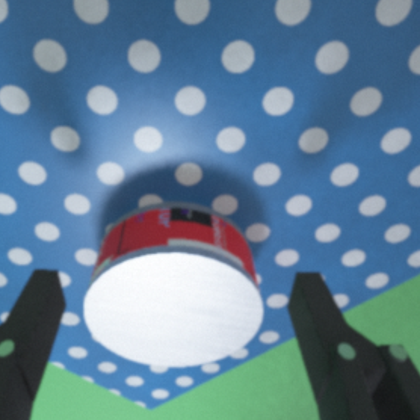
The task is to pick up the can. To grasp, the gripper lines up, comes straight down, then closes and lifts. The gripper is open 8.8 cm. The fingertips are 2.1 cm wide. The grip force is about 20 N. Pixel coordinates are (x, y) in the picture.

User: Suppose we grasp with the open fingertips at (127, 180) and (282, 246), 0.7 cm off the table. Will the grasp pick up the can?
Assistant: No.
